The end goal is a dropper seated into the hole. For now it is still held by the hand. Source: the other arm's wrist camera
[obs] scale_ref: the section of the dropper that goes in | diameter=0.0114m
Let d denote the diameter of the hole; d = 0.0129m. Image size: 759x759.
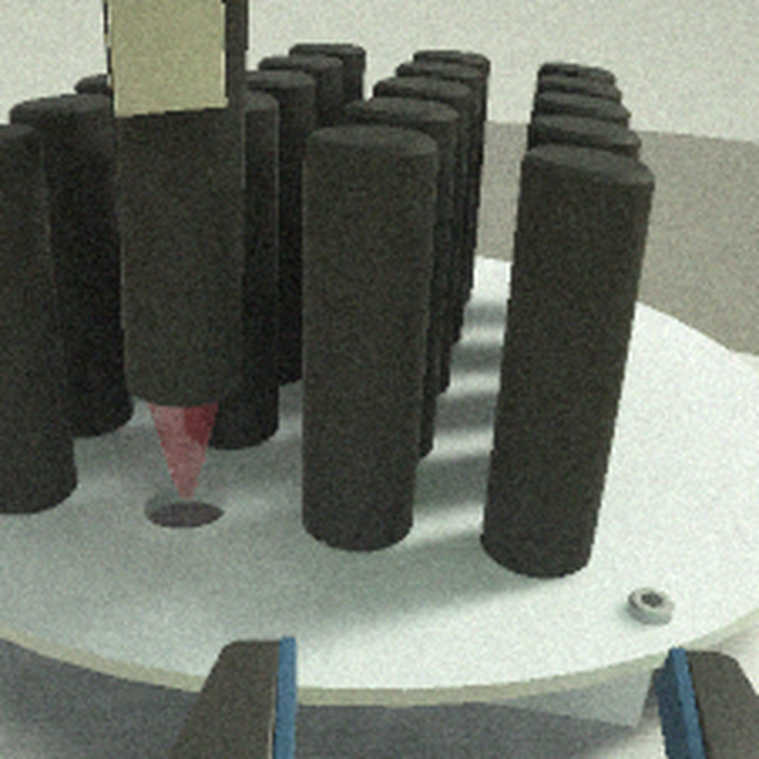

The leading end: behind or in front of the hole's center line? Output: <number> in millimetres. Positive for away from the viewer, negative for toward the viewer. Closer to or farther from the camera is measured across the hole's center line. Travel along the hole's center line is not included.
-0.1
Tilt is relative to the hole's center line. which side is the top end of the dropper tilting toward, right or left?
right
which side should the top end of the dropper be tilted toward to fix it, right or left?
left
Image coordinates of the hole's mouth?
[185, 507]
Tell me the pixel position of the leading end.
[185, 495]
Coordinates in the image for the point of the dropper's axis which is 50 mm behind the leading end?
[181, 172]
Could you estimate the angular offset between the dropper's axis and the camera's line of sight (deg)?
60.8°
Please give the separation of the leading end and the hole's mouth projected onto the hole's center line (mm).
2.1 mm
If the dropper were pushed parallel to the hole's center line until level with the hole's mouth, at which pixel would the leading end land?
[186, 507]
